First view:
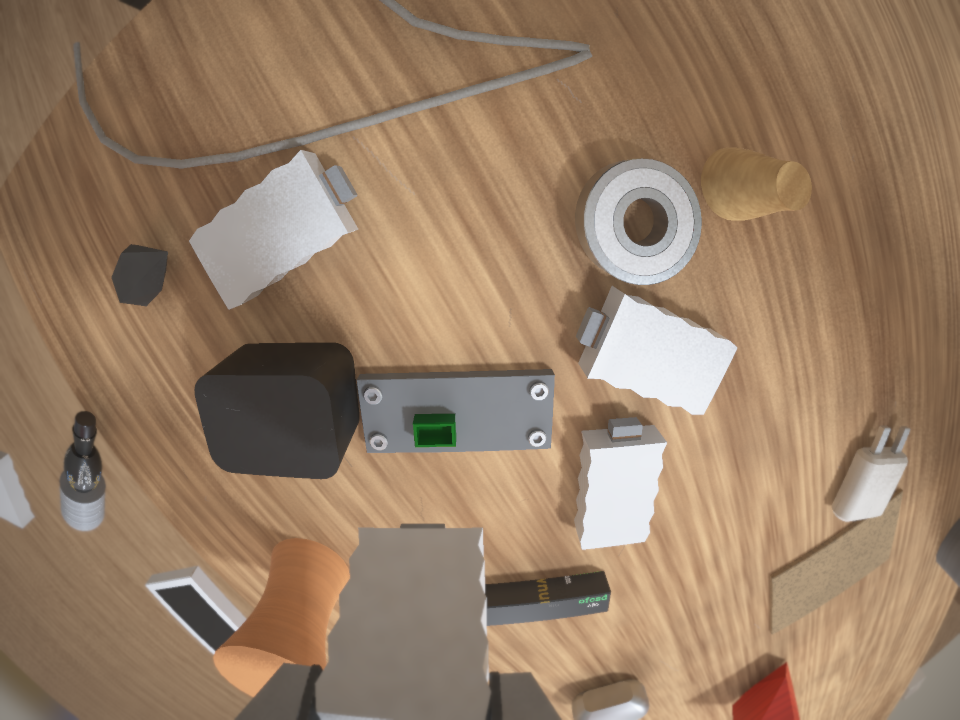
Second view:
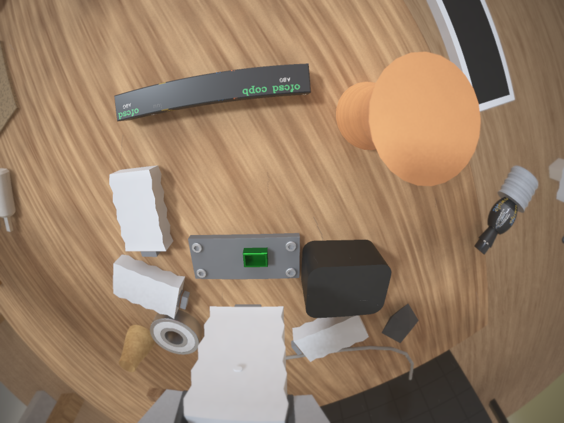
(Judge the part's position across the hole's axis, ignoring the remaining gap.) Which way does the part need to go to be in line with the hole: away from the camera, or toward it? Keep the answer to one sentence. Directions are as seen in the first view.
It needs to go toward the camera.
